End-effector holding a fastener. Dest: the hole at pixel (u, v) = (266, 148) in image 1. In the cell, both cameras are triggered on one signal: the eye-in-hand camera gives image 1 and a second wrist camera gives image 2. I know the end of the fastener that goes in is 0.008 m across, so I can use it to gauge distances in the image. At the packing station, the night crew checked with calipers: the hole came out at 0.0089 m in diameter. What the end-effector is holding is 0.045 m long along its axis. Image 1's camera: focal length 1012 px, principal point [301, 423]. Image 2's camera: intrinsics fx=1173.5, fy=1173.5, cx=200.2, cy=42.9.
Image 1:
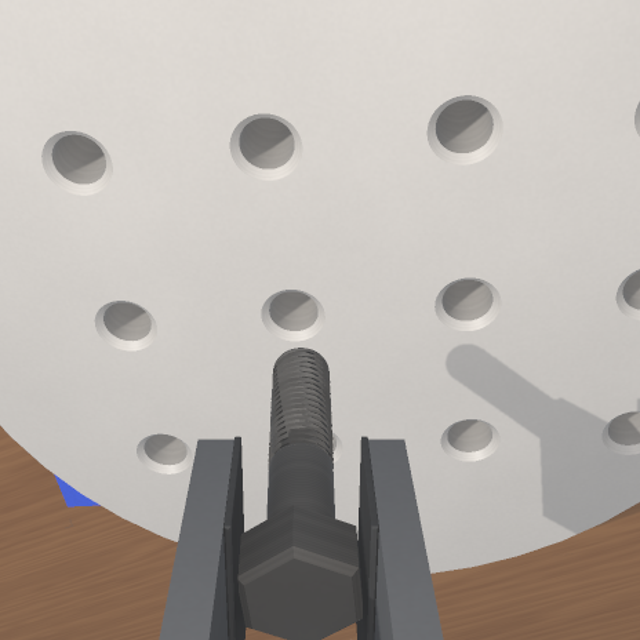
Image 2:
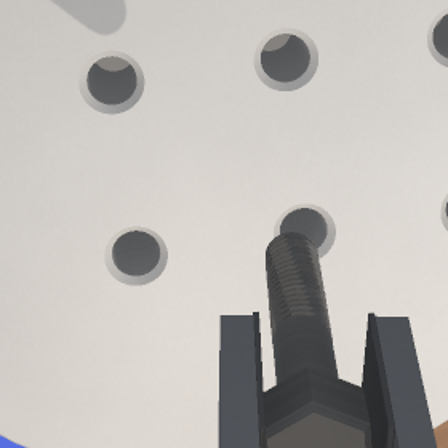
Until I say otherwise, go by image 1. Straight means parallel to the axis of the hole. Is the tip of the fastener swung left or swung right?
It's swung left.
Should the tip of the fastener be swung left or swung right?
It should be swung right.
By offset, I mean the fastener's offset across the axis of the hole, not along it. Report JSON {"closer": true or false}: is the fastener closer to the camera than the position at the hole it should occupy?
{"closer": false}
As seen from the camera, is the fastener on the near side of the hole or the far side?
far
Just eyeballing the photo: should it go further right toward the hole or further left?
It should go further left.
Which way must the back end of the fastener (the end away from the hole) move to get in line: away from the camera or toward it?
Away from the camera
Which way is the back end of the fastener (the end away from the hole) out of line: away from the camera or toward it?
Toward it
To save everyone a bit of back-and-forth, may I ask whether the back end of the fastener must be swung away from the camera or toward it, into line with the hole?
Away
